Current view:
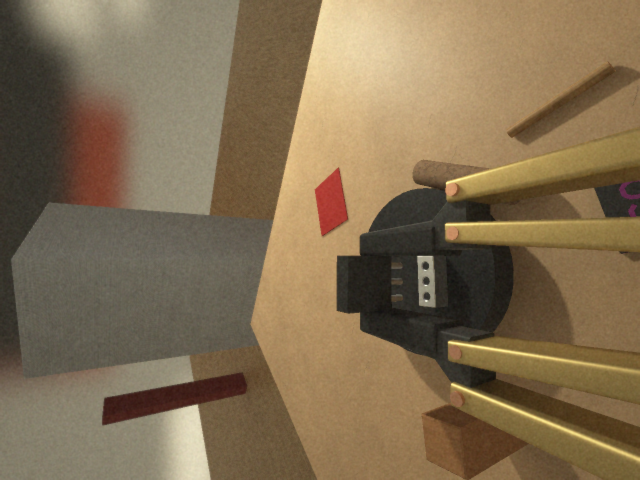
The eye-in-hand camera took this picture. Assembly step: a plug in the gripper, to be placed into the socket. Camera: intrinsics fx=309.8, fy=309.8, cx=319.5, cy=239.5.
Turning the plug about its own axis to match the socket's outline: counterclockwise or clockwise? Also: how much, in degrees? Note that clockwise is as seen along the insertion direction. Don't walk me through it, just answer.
1° counterclockwise

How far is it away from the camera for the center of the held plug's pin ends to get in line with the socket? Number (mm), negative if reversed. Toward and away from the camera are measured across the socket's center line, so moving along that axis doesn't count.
-1

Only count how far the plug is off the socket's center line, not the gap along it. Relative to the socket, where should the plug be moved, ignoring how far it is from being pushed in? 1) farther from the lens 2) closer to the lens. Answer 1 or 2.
2

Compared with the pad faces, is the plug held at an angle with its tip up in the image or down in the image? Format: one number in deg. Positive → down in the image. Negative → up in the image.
0

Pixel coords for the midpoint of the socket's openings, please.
[425, 281]

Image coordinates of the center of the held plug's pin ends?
[400, 281]

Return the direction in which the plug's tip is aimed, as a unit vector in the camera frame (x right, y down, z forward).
[0.85, 0.04, 0.52]

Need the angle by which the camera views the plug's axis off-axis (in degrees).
44

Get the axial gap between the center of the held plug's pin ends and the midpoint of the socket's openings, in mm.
17

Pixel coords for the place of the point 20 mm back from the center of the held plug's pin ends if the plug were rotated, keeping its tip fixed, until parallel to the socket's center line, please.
[369, 282]

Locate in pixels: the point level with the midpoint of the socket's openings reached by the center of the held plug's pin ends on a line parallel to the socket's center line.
[423, 280]
